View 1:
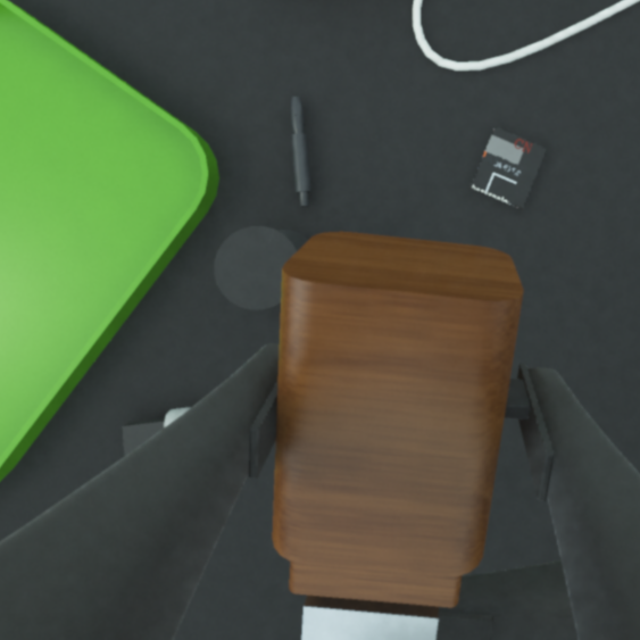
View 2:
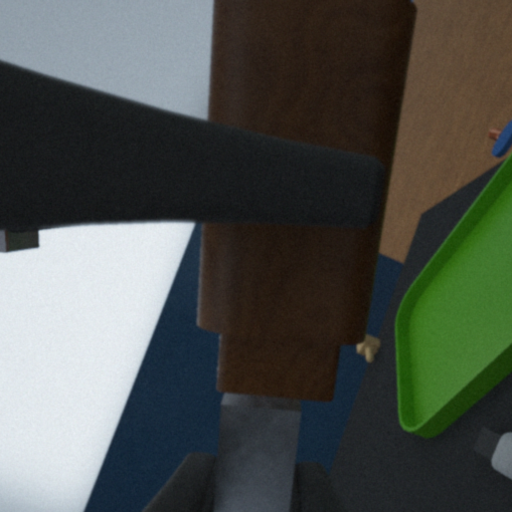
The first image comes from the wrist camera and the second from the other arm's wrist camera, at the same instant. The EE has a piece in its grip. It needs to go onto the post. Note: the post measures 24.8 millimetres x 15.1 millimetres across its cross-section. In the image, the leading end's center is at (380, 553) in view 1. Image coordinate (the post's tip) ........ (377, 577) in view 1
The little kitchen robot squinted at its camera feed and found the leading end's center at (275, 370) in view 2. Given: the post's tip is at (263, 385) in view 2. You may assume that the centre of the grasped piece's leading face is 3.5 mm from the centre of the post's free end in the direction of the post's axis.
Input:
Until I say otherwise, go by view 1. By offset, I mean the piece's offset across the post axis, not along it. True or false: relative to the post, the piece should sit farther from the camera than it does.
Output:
False

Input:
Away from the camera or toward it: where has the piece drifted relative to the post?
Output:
Away from it

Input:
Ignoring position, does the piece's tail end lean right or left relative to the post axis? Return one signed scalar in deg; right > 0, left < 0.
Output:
0

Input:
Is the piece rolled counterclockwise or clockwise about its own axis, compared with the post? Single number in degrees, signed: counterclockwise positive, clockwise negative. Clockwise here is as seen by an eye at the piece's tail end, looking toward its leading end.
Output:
0

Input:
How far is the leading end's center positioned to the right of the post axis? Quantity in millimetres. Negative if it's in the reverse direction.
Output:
0.3

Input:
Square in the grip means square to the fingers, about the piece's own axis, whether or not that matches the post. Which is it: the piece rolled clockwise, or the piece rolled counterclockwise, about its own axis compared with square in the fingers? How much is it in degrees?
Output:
1° clockwise

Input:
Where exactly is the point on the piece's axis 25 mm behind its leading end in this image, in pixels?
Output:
(391, 444)

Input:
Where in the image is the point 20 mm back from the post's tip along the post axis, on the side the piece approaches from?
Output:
(385, 491)

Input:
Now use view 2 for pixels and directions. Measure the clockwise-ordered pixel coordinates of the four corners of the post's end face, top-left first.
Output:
(233, 364), (296, 370), (301, 411), (221, 404)

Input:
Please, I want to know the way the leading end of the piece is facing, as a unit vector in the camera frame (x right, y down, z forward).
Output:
[-0.11, 0.95, 0.29]

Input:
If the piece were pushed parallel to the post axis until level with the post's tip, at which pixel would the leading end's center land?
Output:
(274, 386)

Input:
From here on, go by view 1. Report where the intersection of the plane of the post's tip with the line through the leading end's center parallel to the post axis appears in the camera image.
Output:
(379, 567)
